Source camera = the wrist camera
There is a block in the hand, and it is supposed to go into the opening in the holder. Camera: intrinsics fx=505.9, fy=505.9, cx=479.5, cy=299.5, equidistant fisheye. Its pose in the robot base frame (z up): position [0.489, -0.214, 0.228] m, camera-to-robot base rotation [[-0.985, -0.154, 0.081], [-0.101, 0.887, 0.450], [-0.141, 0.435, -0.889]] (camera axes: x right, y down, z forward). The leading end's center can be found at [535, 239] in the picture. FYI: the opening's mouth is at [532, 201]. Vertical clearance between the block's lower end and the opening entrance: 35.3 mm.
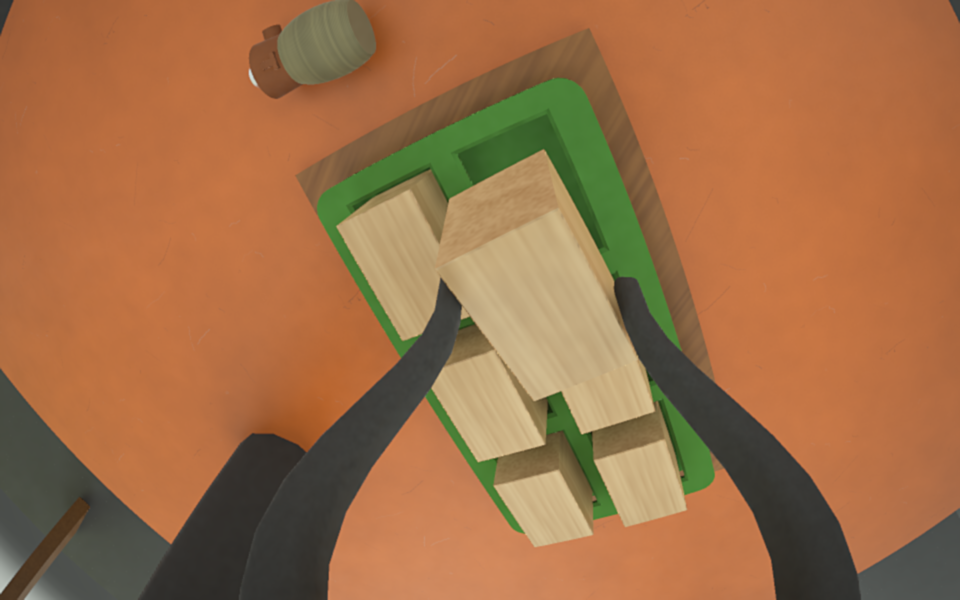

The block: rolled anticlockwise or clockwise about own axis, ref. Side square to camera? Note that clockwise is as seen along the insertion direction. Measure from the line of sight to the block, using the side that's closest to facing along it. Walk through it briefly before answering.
Across its leading end, its midline runs from [492, 260] to [580, 218]
Square to the camera, that would run from [486, 245] to [584, 233]
So it's rolled about 21° anticlockwise
Answer: anticlockwise
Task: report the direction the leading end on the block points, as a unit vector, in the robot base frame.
[0.12, -0.15, -0.98]
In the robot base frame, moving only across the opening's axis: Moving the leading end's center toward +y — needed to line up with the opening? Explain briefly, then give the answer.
Move to the right ≈ -3.4 mm, along [-1.00, 0.00, 0.00]
Move away from the viewer ≈ -3.8 mm, along [0.00, 1.00, 0.00]
y: -3.4 × 0.0 + -3.8 × 1.0 = -3.8 mm
Answer: no
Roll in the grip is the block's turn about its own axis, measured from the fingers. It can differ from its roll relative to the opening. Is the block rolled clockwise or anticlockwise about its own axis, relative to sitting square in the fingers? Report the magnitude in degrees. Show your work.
Across its leading end, its midline runs from [492, 260] to [580, 218]
Square in the fingers, that would run from [486, 238] to [584, 241]
So it's rolled about 31° anticlockwise
Answer: anticlockwise, 31°
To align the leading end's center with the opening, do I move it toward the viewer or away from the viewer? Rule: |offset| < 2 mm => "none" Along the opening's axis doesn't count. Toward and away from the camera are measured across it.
toward
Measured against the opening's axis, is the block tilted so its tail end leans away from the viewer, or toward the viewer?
away
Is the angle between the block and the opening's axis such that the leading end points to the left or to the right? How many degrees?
left, 7°
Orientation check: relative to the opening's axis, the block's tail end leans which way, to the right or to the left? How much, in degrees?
right, 7°
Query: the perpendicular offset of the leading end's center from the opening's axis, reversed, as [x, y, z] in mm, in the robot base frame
[3.4, -3.7, 0.0]
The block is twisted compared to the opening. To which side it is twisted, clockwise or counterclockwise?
Counterclockwise
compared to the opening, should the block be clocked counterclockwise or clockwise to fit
clockwise
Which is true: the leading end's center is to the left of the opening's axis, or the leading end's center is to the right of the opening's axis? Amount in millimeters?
right, 3.4 mm
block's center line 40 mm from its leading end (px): [544, 309]
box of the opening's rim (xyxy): [456, 114, 604, 281]
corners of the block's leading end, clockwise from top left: [451, 198], [543, 150], [611, 277], [528, 314]
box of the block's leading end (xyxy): [451, 150, 611, 314]
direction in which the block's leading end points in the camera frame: [0.03, -0.58, 0.81]
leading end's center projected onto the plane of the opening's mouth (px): [539, 211]
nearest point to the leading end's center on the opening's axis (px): [527, 227]
